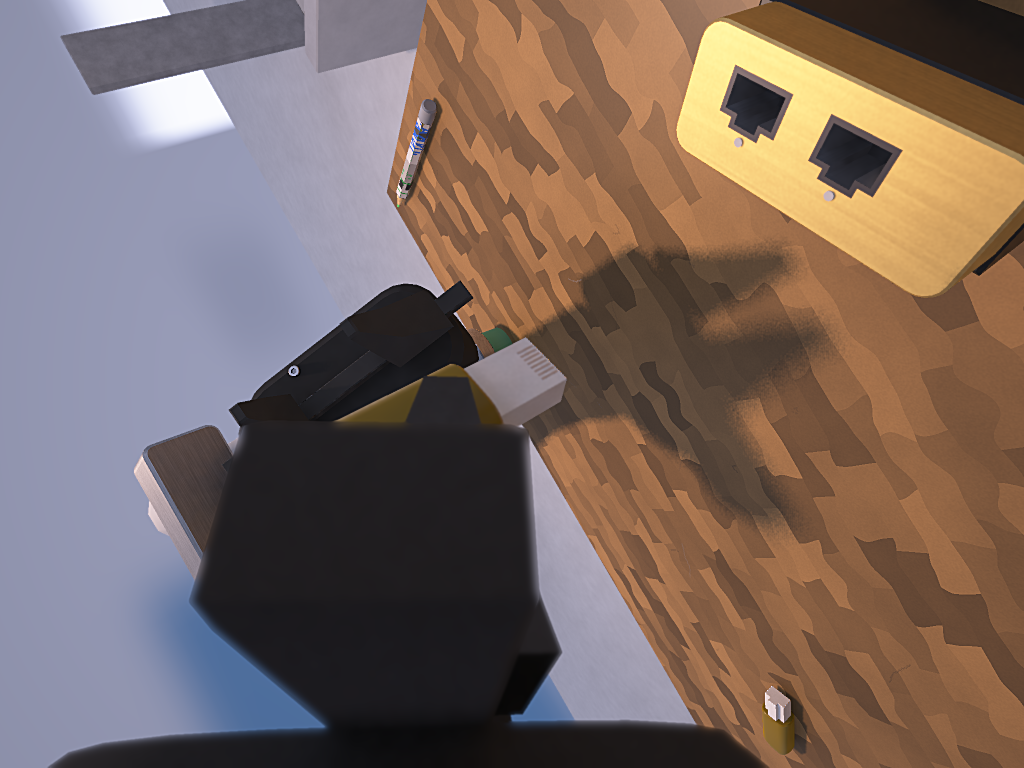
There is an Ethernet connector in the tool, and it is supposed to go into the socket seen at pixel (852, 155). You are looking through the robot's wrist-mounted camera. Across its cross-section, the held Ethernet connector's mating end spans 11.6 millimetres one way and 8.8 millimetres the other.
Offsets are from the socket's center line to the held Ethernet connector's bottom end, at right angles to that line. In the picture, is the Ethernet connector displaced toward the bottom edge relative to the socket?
Yes
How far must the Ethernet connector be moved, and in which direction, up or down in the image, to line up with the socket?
7.3 mm up
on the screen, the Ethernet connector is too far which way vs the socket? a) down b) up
a
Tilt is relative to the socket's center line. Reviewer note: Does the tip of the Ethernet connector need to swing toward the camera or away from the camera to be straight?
The tip needs to swing 3° toward the camera.
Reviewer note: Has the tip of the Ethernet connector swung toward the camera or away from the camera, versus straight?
The tip has swung 3° away from the camera.
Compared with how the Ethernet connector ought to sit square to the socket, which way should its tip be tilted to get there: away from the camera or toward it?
Toward it
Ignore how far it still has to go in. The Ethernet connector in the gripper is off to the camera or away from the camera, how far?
Away from the camera, 25.2 mm.
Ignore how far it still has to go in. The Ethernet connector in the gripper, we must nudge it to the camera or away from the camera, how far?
To the camera, 25.2 mm.
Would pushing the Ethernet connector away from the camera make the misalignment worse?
Yes
